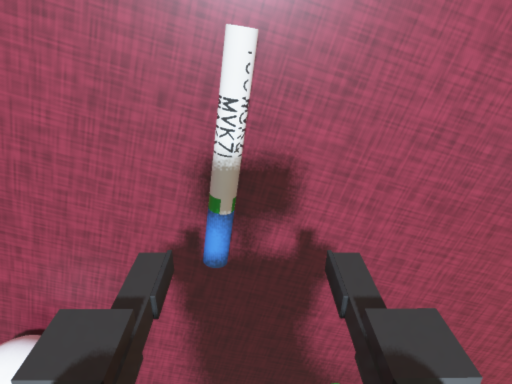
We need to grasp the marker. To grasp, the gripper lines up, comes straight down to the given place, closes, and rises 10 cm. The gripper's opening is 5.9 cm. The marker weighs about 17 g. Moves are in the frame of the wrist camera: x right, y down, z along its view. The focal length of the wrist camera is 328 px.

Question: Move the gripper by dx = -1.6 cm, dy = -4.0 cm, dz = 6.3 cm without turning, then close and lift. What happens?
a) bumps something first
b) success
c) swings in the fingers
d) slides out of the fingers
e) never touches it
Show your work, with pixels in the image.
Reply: Open fingertips: [173, 167] and [275, 168]
Their height above the table: 0.8 cm
Way in: clear.
The fingers overlap it by 0.9 cm from their tips.
Width at the pads: 1.6 cm
Once gripped, the pads press on it about 5° from head-on.
Weight: about 17 g
Center of mass: [226, 162], 0.3 cm horizontally from the middle of where it's gripped
The pads can hold that.
Answer: b
